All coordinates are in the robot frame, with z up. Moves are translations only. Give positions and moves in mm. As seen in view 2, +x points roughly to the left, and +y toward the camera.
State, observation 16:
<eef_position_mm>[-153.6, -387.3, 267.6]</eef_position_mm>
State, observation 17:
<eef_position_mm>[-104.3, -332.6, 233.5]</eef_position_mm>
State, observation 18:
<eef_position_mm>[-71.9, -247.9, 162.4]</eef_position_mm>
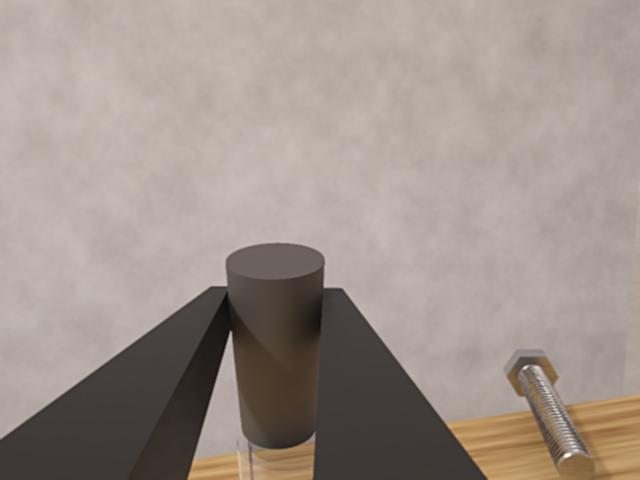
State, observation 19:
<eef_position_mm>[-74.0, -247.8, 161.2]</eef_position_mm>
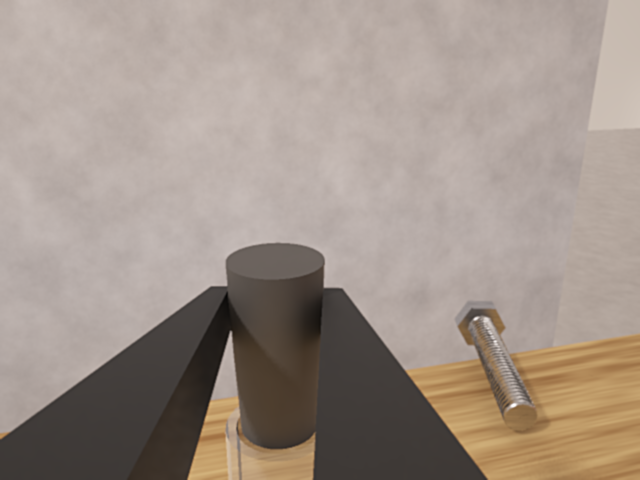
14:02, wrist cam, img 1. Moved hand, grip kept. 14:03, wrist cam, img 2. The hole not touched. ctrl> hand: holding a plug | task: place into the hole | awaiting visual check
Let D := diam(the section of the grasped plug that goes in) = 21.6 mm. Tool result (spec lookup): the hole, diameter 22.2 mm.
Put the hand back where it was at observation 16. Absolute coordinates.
[-153.6, -387.3, 267.6]

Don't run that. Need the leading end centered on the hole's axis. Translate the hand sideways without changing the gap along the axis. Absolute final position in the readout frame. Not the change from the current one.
[-74.0, -248.0, 161.2]
